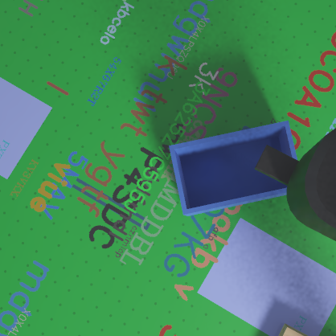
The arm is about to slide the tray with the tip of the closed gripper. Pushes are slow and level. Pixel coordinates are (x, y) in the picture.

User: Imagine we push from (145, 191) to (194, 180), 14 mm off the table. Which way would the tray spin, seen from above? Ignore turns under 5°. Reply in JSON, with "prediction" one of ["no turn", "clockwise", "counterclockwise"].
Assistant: {"prediction": "no turn"}
